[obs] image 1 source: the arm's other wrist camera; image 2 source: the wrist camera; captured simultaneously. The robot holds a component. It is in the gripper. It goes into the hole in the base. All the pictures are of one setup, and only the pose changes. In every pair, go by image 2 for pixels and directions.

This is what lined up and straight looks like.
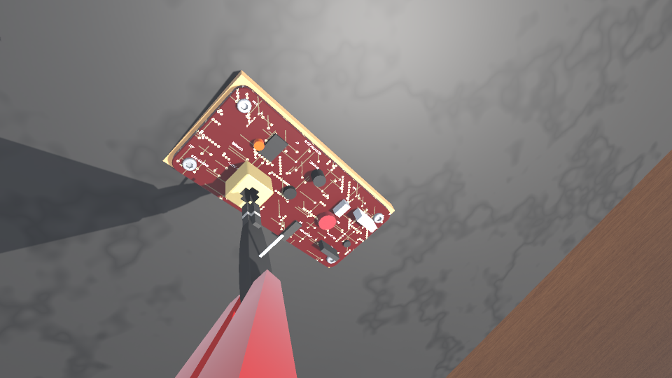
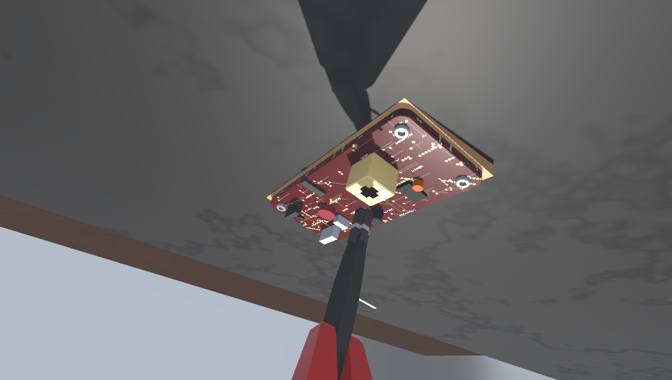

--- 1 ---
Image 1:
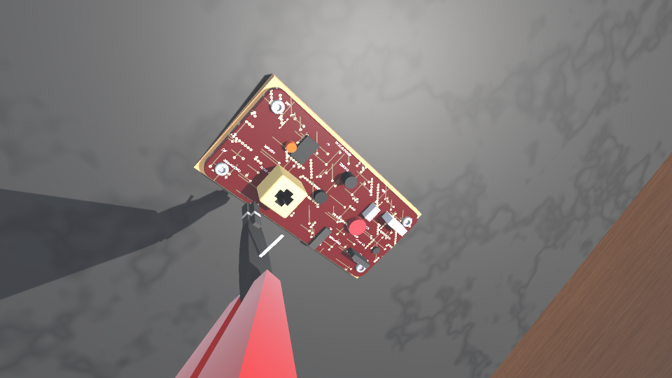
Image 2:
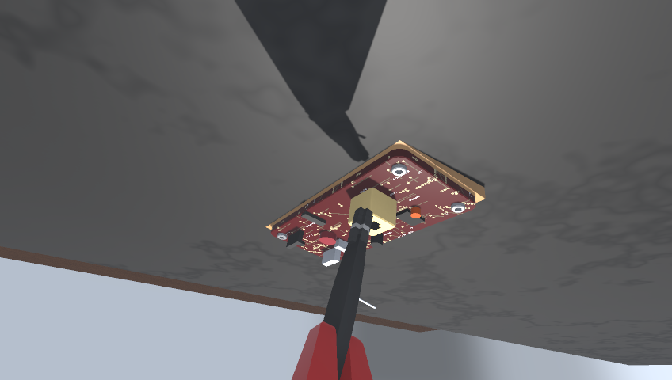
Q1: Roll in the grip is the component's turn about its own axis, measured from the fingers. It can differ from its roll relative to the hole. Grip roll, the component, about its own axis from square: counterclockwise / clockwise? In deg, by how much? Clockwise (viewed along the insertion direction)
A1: 0.0°
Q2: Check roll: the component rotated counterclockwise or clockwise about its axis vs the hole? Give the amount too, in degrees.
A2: 0.2° clockwise
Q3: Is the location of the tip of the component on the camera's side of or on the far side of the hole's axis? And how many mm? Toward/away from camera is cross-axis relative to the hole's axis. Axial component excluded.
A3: 11.8 mm to the camera's side
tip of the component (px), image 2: [364, 211]
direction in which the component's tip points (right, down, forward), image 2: [0.26, -0.77, 0.58]

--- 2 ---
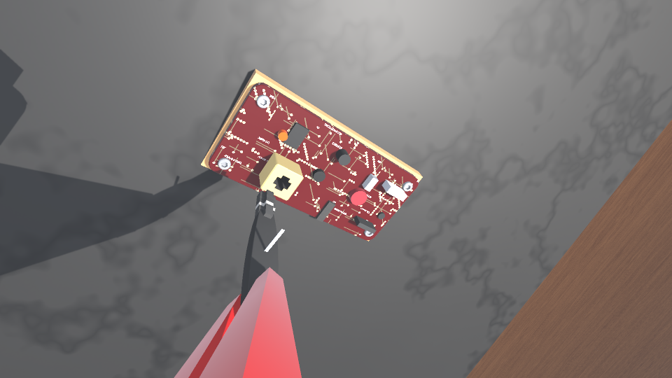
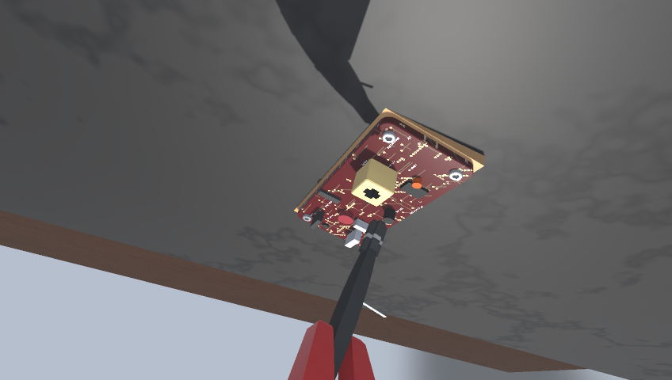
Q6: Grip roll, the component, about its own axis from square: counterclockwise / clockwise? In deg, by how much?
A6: 12.7° counterclockwise
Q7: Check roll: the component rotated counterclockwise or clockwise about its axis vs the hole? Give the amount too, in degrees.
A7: 1.8° counterclockwise
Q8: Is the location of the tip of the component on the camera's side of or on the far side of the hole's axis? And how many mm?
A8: 8.0 mm to the camera's side
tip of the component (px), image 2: [378, 224]
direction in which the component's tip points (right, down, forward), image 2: [0.37, -0.67, 0.64]

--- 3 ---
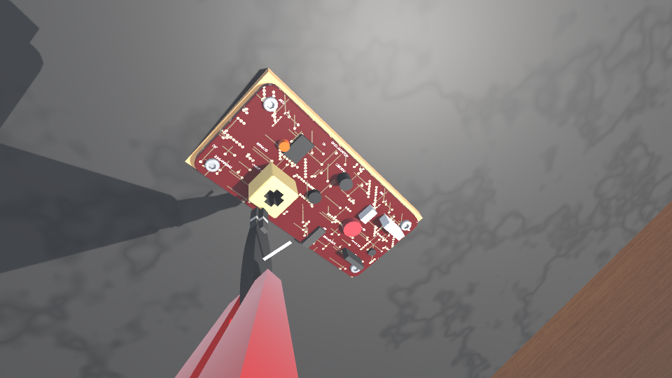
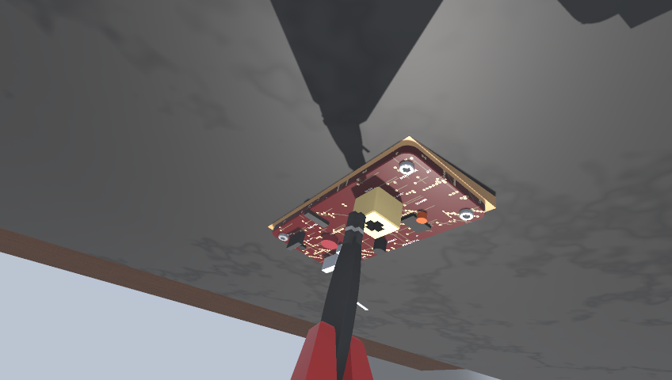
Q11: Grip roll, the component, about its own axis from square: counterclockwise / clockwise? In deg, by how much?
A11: 10.5° clockwise
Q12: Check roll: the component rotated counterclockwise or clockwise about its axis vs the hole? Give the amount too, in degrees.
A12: 10.4° clockwise
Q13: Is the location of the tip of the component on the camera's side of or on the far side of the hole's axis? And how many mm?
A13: 4.5 mm to the camera's side
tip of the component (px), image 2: [357, 215]
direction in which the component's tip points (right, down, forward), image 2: [0.21, -0.73, 0.65]

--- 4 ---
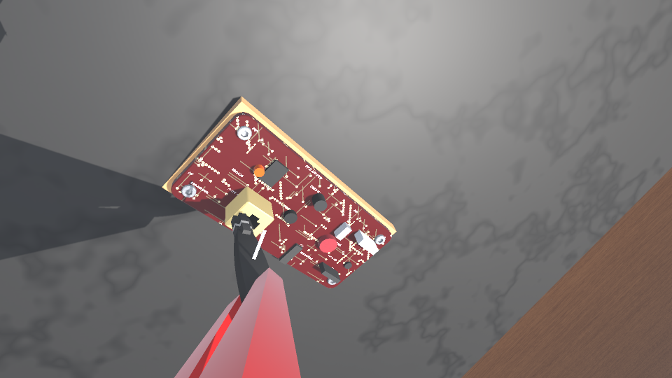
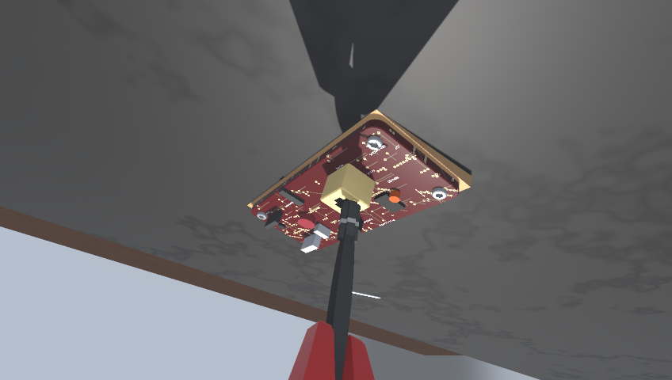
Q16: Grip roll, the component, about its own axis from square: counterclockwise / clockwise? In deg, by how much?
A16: 21.7° counterclockwise
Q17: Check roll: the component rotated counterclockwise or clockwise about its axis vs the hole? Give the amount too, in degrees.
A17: 21.6° counterclockwise
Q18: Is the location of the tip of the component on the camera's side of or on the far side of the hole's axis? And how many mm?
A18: 3.9 mm to the camera's side
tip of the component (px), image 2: [351, 204]
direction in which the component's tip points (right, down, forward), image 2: [0.14, -0.84, 0.52]

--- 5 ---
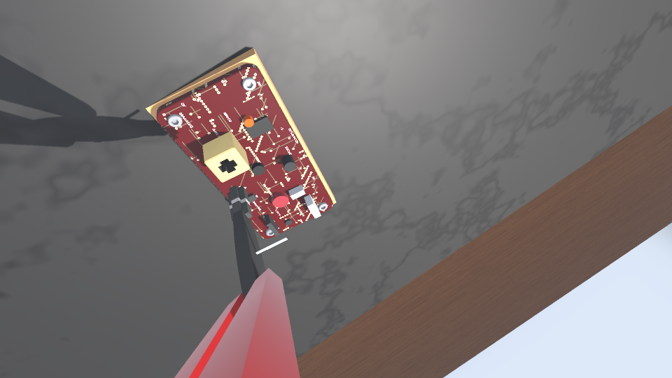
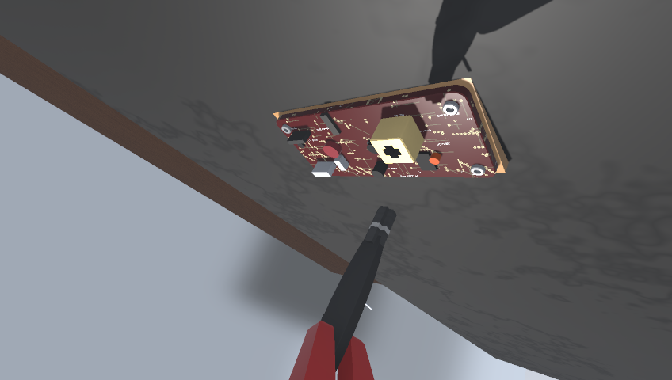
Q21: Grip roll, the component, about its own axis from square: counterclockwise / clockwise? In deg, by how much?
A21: 19.3° clockwise
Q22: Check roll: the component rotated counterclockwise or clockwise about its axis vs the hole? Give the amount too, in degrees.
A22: 0.2° counterclockwise
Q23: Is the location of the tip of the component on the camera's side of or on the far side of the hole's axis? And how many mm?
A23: 0.6 mm to the camera's side
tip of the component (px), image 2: [387, 210]
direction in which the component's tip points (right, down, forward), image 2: [0.44, -0.79, 0.44]
